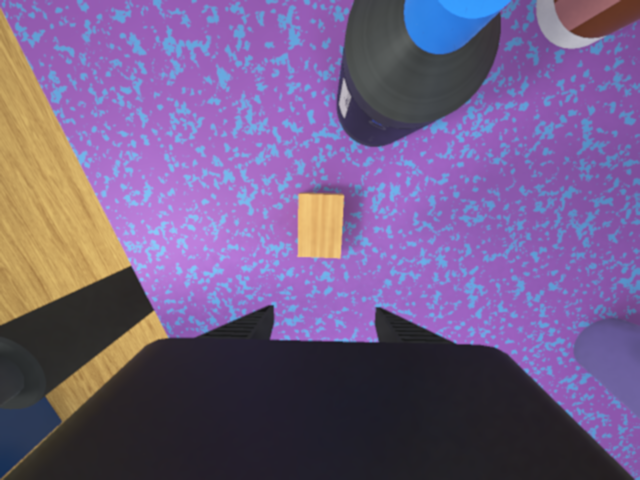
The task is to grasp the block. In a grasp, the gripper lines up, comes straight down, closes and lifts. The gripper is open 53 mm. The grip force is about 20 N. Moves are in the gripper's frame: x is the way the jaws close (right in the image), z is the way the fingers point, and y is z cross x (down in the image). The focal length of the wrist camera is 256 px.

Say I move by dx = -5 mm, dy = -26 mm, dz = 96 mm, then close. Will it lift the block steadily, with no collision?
Yes

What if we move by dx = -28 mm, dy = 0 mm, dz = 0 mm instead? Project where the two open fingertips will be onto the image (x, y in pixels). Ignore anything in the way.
(222, 312) and (322, 314)

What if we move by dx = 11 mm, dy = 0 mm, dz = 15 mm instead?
(298, 300) and (389, 302)

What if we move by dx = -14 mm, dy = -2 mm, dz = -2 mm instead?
(245, 311) and (347, 313)

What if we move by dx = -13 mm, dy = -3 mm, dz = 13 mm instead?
(255, 295) and (348, 297)

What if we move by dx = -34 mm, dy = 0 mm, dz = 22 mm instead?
(226, 293) and (312, 295)

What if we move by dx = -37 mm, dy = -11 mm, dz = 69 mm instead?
(244, 253) and (312, 254)

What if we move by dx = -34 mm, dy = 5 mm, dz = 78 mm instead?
(252, 269) and (316, 270)

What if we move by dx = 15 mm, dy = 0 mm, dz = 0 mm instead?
(303, 313) and (404, 316)
